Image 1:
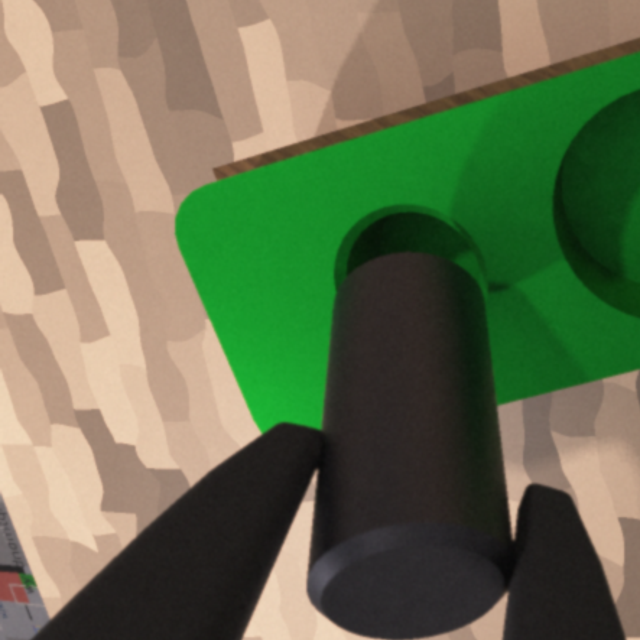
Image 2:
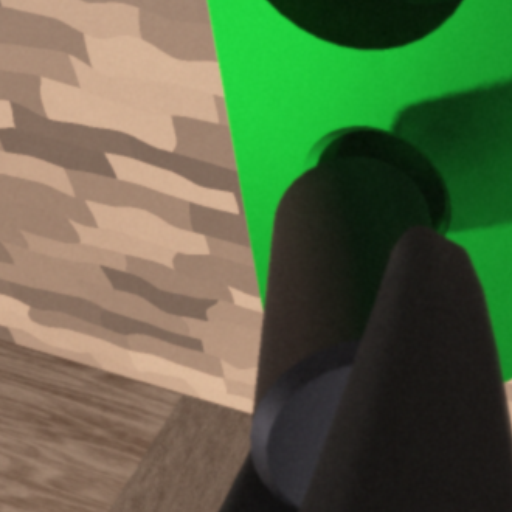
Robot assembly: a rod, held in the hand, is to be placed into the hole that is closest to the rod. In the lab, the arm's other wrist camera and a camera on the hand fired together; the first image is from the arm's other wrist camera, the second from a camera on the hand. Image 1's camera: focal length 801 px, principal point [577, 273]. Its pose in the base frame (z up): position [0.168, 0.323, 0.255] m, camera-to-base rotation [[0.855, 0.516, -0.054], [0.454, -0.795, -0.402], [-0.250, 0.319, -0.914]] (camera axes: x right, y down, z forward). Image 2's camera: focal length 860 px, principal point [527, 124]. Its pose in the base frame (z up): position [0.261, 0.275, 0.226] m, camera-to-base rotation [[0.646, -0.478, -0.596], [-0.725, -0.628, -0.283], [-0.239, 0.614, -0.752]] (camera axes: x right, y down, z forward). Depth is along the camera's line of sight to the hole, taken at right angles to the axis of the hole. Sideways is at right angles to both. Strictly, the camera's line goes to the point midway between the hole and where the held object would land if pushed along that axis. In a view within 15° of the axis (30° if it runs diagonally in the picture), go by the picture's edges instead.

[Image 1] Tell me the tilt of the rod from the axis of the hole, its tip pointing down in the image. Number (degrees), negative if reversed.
-24
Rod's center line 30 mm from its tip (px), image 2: [358, 311]
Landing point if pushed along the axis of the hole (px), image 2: [381, 185]
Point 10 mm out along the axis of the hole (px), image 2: [354, 224]
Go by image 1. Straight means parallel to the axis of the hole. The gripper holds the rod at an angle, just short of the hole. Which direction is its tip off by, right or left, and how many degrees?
Left, 12 degrees
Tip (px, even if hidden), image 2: [352, 222]
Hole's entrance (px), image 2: [375, 197]
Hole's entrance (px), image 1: [410, 280]
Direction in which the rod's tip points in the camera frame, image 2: [-0.22, -0.36, 0.91]
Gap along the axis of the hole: 13.7 mm
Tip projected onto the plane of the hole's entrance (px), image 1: [426, 283]
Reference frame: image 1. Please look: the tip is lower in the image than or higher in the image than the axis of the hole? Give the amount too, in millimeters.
Lower, 0.6 mm
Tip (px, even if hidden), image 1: [410, 304]
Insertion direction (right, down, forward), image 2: [0.25, -0.44, 0.87]
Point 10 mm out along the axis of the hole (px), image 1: [398, 295]
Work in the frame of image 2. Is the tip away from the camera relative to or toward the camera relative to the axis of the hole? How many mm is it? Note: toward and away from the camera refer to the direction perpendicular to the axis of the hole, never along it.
Toward, 3.4 mm
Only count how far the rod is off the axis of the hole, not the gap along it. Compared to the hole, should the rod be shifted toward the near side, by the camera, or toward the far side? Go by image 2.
Toward the far side, 3.4 mm.
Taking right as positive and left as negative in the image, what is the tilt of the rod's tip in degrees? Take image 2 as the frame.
-18°
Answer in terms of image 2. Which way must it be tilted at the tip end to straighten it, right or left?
right
